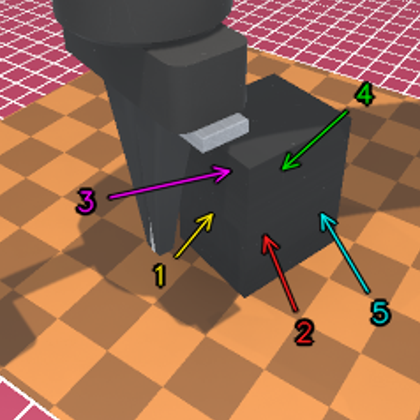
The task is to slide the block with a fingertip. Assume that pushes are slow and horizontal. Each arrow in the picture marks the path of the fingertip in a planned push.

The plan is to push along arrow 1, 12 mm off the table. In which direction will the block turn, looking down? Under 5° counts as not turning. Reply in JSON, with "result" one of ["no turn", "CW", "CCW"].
{"result": "CW"}
